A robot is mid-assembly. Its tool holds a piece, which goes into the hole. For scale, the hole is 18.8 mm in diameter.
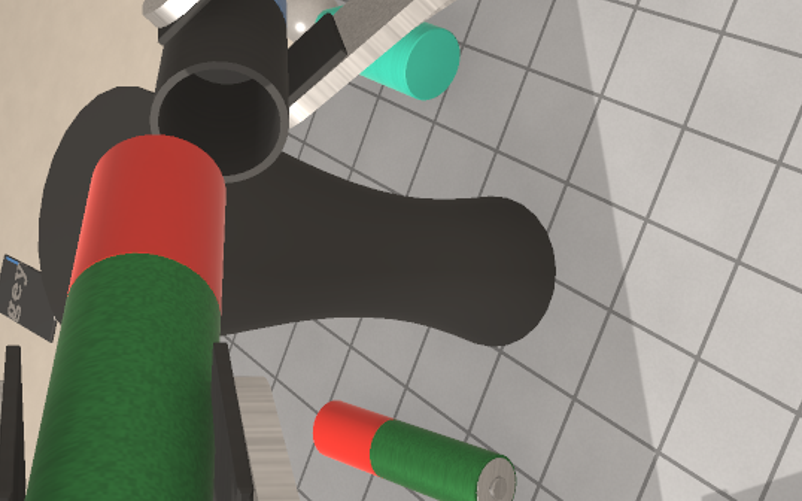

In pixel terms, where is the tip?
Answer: [158, 189]

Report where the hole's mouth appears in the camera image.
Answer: [218, 123]

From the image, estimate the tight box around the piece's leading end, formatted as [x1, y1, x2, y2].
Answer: [91, 133, 225, 243]

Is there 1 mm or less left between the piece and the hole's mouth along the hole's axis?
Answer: no

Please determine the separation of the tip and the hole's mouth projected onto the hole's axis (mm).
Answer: 24.6

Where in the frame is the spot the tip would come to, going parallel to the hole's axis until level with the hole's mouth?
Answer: [172, 105]

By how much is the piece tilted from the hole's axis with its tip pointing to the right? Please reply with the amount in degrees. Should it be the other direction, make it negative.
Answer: -1.1

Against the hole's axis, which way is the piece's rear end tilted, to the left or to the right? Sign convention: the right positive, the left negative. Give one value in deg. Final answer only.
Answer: 1.1

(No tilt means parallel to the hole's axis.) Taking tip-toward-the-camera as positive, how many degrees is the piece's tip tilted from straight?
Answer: 3.4 degrees

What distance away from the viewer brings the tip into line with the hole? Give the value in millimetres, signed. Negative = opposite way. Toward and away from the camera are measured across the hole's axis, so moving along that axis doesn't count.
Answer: 2.2

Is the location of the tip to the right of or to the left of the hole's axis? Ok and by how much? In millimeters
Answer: 7.5 mm left

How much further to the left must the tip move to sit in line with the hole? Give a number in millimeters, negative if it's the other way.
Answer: -7.5
